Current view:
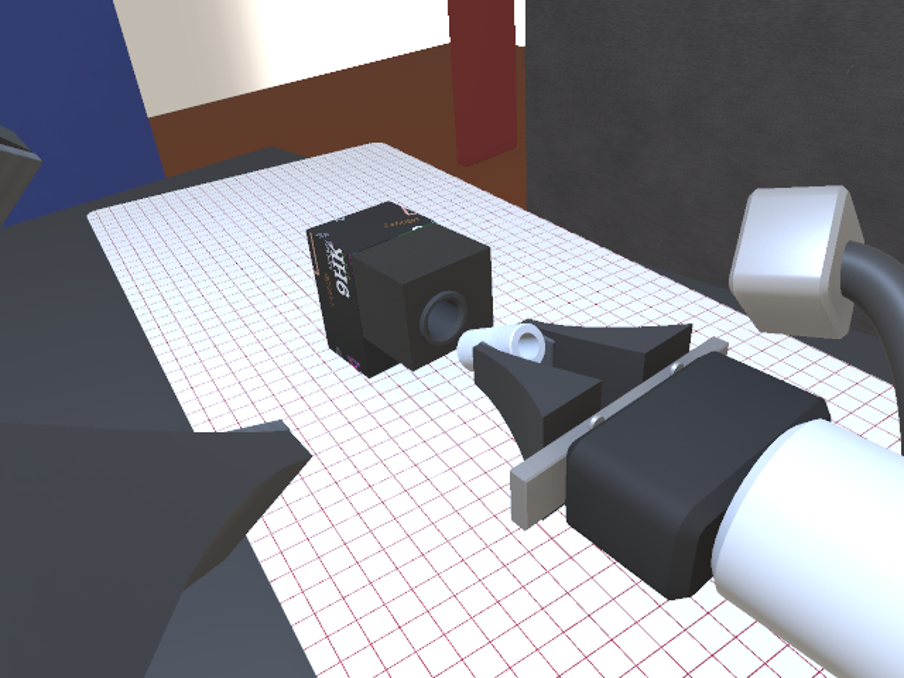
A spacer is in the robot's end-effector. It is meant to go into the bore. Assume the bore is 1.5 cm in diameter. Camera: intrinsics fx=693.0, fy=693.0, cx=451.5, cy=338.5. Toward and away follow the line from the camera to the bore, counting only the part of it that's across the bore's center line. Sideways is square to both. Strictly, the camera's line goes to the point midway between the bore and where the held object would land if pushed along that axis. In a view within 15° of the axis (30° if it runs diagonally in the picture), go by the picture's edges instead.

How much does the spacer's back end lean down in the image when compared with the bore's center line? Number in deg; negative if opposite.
-20

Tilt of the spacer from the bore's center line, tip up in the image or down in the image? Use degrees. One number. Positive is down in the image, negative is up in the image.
20

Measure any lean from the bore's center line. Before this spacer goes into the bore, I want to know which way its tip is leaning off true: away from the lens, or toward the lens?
Away from the lens

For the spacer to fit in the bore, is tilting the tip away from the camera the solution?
No

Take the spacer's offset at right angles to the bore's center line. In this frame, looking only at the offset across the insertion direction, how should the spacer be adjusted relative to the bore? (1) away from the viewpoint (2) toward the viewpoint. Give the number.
1

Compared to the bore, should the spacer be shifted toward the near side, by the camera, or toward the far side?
Toward the far side, 4.2 mm.
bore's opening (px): [445, 319]
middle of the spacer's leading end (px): [474, 350]
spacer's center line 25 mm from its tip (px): [519, 346]
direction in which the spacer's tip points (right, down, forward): [-0.56, 0.06, 0.83]
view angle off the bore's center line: 46 degrees
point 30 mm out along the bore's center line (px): [499, 351]
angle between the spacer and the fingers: 28 degrees
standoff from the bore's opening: 23.5 mm
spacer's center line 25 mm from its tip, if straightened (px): [524, 380]
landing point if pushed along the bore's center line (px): [433, 325]
